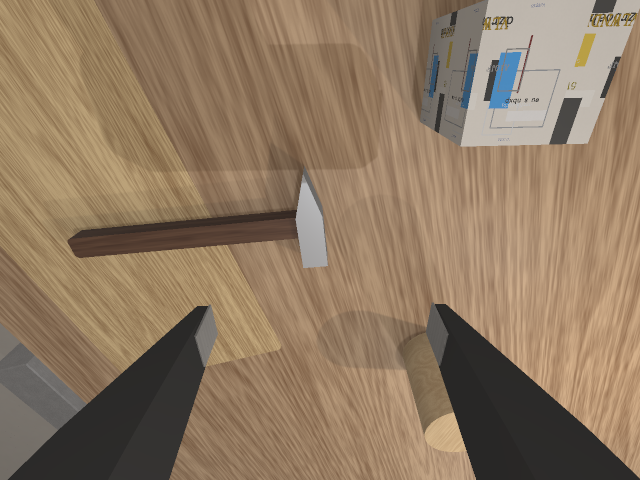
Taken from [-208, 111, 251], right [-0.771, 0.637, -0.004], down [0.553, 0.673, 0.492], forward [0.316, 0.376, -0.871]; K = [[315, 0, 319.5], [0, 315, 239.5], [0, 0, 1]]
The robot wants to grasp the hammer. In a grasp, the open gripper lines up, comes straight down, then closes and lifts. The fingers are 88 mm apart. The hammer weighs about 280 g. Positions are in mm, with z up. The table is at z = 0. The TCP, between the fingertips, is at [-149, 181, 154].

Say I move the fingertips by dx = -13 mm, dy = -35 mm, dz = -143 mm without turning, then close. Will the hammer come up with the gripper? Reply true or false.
false

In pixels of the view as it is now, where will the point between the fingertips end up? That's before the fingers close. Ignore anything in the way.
[304, 148]

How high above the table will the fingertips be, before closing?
11 mm
